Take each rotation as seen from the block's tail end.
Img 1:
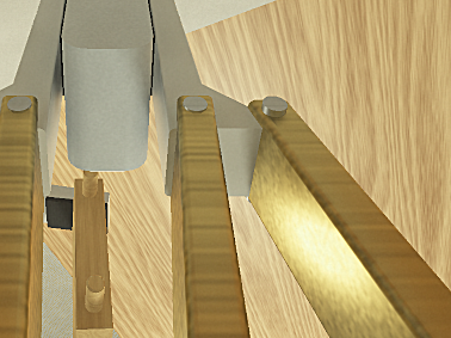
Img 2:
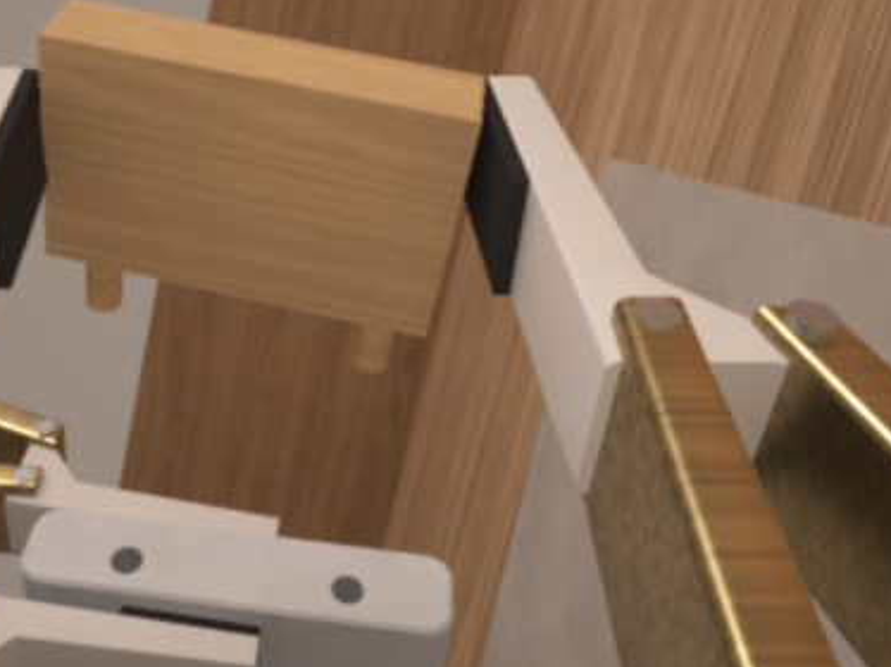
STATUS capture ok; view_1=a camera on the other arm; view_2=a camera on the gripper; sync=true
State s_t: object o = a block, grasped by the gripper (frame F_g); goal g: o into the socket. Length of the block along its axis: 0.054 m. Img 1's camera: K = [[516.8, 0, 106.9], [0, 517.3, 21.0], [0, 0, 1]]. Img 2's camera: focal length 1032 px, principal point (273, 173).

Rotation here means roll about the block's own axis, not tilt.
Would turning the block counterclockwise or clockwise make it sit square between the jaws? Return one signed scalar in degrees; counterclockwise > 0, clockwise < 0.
12
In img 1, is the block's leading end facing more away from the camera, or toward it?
Toward
